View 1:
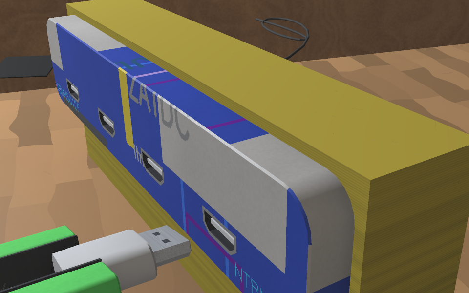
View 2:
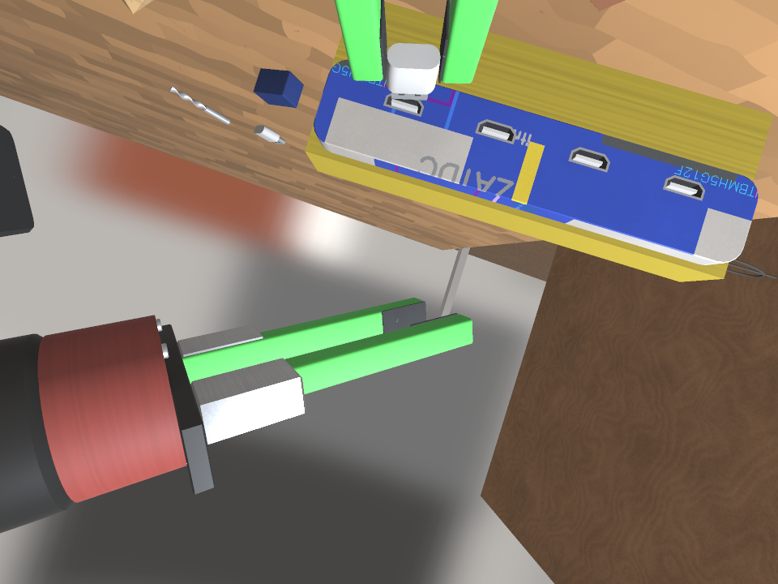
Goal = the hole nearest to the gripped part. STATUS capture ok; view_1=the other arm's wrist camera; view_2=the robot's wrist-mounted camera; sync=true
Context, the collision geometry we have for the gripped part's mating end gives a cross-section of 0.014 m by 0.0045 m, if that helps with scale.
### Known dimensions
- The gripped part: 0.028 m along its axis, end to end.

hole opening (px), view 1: [219, 232]
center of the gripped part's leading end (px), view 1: [179, 240]
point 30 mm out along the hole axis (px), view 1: [98, 275]
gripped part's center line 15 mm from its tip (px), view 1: [118, 260]
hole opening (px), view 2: [404, 103]
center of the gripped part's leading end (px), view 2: [409, 94]
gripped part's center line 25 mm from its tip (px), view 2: [413, 60]
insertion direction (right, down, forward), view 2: [0.03, 0.02, 1.00]
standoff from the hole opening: 9.5 mm
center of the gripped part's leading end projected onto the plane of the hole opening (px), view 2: [408, 104]
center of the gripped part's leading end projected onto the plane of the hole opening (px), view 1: [215, 228]
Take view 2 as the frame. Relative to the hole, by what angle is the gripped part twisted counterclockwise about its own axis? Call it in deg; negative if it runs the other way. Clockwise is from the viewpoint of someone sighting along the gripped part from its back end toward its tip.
15
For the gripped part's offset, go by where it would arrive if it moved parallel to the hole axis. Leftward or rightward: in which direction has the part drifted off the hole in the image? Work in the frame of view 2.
Rightward
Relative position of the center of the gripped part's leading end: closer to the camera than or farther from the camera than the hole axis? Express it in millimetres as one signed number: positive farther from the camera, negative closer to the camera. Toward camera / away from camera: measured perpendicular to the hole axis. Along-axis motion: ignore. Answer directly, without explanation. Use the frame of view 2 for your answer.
-0.5
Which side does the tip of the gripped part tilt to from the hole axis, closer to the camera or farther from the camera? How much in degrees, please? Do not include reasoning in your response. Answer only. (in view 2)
farther, 1°
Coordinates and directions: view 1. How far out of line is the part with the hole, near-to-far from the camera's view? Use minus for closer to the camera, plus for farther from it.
+1.5 mm
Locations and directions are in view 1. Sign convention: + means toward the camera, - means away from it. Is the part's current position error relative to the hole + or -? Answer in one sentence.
The error is -.
